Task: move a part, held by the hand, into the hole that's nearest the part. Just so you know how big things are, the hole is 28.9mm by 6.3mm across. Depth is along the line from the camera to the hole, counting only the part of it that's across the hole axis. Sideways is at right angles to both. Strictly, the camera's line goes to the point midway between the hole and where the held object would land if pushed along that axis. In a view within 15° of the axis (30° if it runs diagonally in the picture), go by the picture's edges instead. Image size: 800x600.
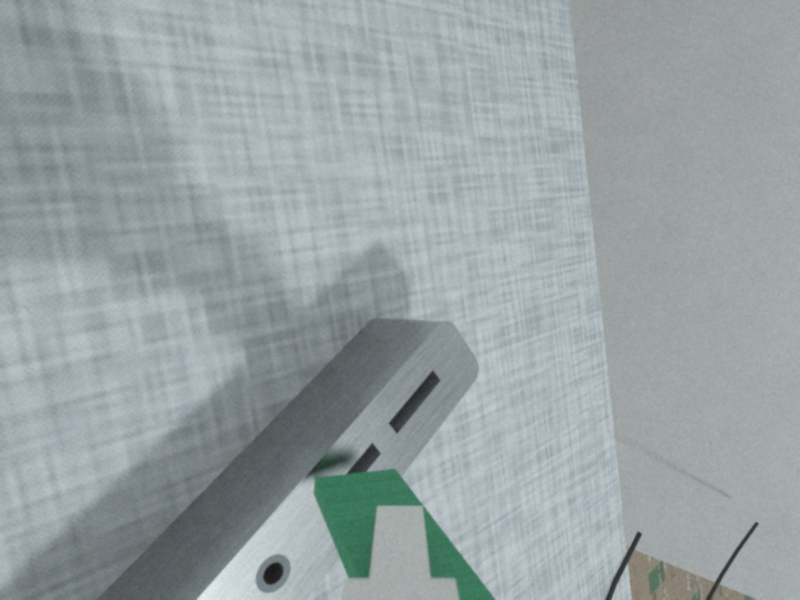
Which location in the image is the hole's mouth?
(351, 478)
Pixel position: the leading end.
(355, 480)
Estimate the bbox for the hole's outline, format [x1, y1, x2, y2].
[318, 442, 381, 517]
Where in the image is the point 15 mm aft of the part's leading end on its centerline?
(369, 504)
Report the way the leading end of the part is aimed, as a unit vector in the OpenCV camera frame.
[-0.37, -0.17, 0.91]
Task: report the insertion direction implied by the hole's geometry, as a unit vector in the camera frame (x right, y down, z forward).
[-0.60, 0.00, 0.80]
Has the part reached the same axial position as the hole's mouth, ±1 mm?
no
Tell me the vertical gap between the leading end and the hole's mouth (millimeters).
9.8
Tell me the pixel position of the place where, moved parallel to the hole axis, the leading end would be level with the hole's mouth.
(340, 472)
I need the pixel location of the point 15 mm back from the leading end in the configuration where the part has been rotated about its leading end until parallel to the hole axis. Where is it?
(380, 494)
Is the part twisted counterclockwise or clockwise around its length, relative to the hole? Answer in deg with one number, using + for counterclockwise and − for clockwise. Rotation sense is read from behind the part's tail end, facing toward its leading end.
-40
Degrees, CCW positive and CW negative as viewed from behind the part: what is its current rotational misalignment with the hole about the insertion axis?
-40°
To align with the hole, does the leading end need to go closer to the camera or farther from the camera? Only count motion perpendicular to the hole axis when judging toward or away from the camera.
farther
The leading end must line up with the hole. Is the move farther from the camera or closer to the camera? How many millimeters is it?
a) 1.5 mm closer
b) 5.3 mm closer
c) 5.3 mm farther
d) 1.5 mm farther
c
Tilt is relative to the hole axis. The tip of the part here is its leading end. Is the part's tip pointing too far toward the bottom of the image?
No
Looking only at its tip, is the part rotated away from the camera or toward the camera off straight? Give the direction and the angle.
Away from the camera, 7°
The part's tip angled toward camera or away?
away
